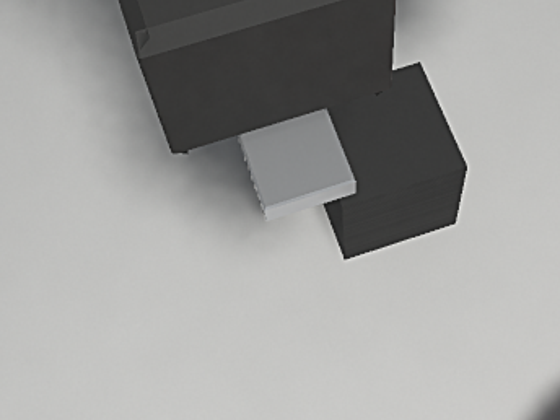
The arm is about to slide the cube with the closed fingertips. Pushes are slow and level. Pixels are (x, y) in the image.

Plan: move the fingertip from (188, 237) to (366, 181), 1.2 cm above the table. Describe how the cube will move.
It slides along with almost no turn.
